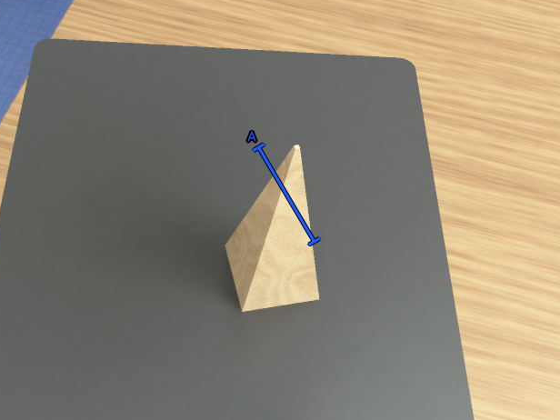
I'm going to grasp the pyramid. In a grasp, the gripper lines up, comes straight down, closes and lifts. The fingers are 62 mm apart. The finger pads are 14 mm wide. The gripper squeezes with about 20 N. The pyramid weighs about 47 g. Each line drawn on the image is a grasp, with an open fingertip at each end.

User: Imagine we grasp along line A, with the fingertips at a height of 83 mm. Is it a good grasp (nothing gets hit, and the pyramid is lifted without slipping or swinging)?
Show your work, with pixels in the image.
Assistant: Open fingertips: (258, 147) and (314, 241)
Way in: clear.
The fingers overlap it by 28 mm from their tips.
Width at the pads: 14 mm
Once gripped, the pads press on it about 10° from head-on.
Weight: about 47 g
Center of mass: (277, 243), 2 mm horizontally from the middle of where it's gripped
The pads can hold that.
Answer: Yes
